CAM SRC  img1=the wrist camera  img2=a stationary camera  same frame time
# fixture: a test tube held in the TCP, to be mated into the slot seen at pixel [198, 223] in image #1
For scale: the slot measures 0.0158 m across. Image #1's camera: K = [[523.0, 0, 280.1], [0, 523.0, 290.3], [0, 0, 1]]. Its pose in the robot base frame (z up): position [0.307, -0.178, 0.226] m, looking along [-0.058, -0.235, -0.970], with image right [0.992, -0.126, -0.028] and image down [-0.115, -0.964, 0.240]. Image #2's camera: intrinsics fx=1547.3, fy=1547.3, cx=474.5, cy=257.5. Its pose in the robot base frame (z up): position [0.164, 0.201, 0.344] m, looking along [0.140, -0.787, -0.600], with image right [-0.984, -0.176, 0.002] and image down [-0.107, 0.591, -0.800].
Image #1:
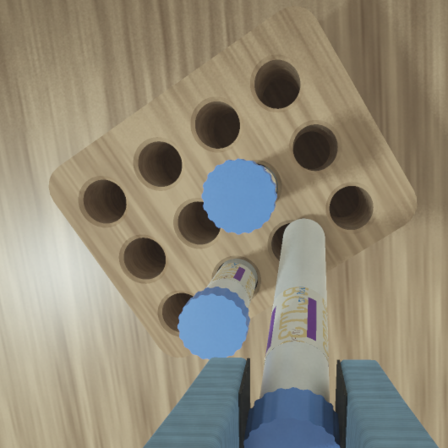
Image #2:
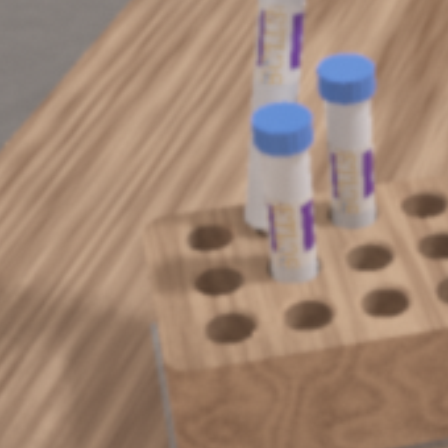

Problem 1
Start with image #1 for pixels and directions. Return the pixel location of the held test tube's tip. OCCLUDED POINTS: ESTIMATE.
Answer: [304, 237]

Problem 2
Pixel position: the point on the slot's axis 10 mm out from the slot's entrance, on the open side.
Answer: [193, 227]

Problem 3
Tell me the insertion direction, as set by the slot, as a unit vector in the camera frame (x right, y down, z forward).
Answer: [0.03, -0.24, 0.97]

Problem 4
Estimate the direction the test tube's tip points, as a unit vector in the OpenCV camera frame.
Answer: [0.06, -0.48, 0.87]

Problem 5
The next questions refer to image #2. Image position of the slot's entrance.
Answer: [368, 255]

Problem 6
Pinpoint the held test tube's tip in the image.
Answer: [267, 222]

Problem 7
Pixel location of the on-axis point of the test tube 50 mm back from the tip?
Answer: [276, 80]

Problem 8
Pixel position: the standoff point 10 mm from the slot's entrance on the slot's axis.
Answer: [367, 230]

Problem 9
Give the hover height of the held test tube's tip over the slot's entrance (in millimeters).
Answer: 1.9 mm

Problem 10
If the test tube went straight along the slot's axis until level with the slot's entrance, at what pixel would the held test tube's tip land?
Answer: [267, 227]

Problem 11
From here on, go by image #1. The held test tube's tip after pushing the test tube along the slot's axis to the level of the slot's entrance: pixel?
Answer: [304, 236]

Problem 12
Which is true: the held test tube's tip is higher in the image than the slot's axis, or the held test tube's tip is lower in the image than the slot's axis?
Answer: lower

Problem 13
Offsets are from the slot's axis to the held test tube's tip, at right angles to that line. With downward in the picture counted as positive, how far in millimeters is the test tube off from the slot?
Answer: +4.4 mm

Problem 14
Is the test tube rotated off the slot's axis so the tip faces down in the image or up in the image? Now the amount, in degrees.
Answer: up, 15.1°

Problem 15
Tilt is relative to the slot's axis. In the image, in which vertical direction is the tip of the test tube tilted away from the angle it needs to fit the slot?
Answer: Up

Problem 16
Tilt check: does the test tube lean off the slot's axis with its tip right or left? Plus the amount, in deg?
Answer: right, 2.0°

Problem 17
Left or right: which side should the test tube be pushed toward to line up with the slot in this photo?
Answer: left

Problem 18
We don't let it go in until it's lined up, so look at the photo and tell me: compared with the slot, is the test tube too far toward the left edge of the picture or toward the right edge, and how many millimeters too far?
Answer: Toward the right edge, 38.0 mm
